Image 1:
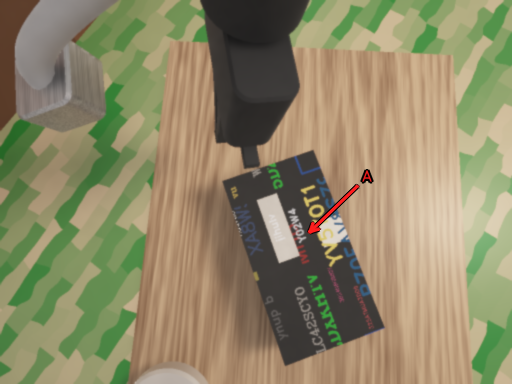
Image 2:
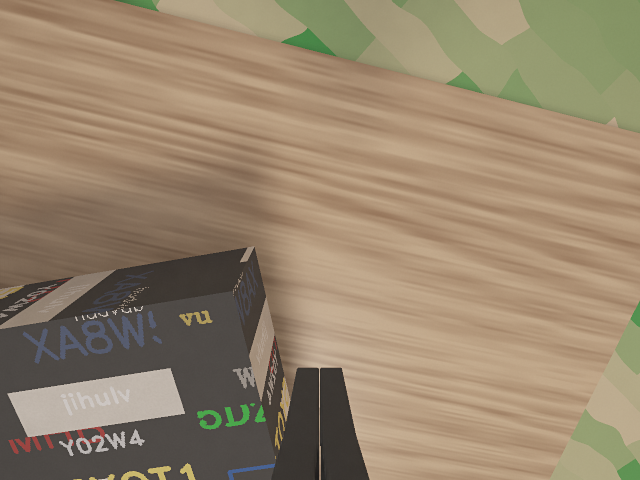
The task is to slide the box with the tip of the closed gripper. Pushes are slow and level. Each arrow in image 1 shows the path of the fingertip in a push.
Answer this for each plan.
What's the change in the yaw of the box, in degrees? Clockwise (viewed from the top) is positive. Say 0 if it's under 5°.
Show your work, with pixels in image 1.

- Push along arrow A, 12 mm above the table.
Center of mass: [296, 250]
Path: [357, 186] to [309, 231]
Looking along the push, its line passes 3 mm right of the center of mass.
That leaves almost no lever to turn it.
Answer: 0
